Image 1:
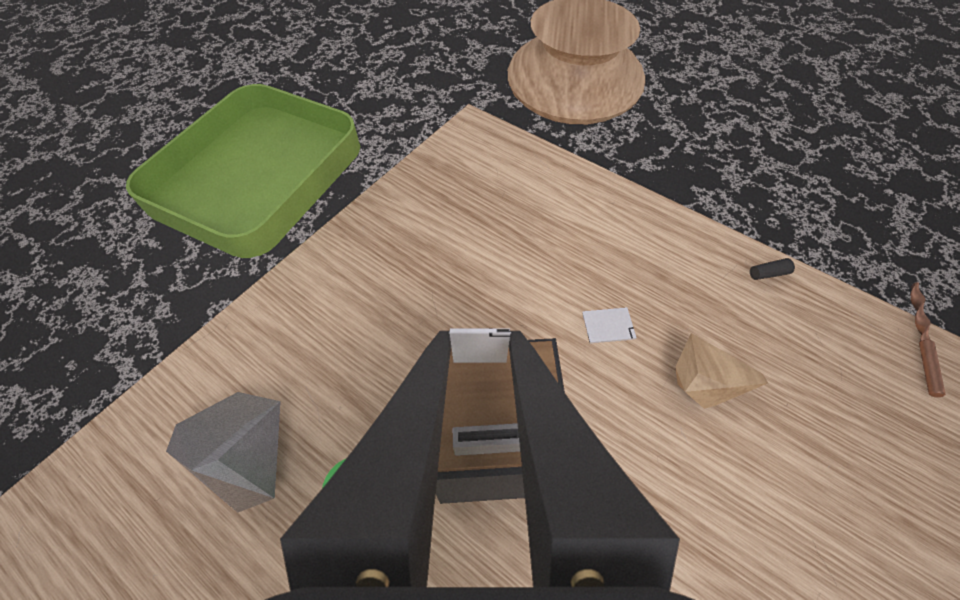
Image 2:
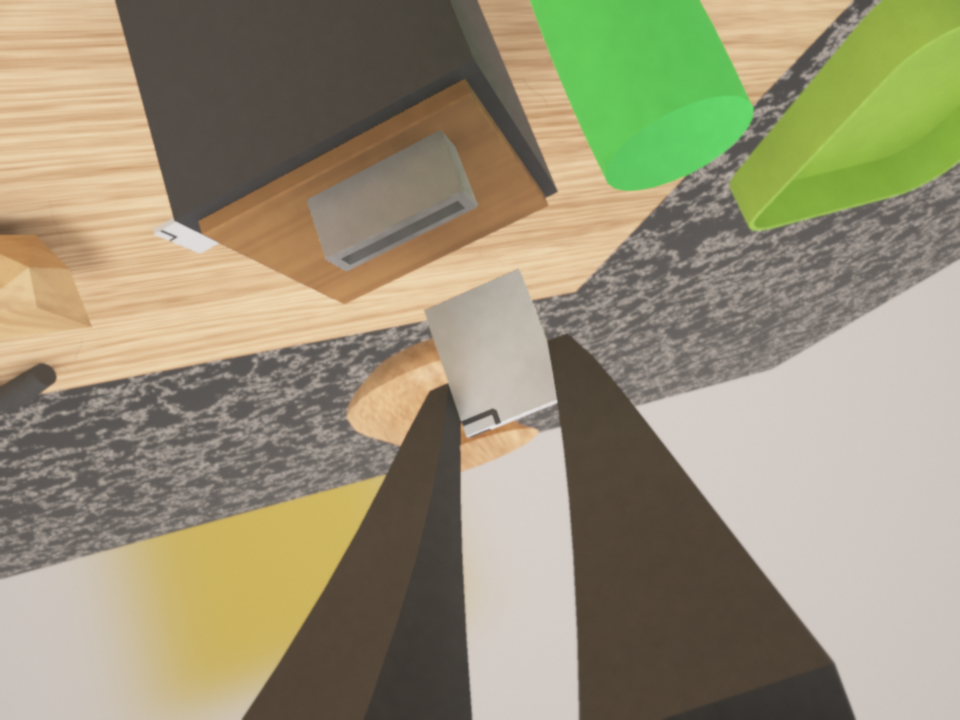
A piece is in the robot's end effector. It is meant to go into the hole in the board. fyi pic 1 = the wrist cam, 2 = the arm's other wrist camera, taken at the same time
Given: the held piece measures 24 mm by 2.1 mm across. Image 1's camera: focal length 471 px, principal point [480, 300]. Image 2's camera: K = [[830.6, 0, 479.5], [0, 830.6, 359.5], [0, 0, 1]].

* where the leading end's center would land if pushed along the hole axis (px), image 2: [465, 274]

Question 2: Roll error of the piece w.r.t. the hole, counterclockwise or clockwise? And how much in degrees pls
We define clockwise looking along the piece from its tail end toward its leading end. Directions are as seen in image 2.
clockwise, 4°

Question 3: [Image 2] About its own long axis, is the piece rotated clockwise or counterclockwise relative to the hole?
clockwise
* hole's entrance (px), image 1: [488, 435]
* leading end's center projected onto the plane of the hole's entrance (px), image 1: [480, 364]
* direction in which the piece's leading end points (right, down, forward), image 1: [0.00, 0.48, 0.88]
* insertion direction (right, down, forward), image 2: [-0.33, -0.90, 0.27]

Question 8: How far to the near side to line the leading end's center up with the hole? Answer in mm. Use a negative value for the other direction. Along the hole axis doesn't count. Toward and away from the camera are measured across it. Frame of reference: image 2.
31.7
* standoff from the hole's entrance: 4.1 mm
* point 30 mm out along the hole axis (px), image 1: [489, 412]
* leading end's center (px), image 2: [471, 290]

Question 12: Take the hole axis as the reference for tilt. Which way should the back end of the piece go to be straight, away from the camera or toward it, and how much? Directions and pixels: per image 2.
Away from the camera, 3 degrees.

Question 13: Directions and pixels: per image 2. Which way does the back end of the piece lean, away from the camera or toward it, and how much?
Toward the camera, 3 degrees.
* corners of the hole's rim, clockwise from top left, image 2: [340, 259], [458, 200], [465, 208], [350, 265]
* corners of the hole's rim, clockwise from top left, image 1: [457, 432], [518, 428], [519, 438], [458, 442]
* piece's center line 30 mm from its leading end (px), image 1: [479, 332]
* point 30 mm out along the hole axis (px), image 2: [452, 373]
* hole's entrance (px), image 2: [402, 233]
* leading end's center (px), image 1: [480, 360]

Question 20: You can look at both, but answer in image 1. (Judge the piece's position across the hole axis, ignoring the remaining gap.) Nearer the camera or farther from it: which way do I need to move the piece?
Nearer the camera.

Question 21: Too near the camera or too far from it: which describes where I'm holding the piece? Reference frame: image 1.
Too far from it.

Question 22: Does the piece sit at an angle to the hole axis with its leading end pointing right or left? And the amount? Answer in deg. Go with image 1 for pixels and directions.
0°
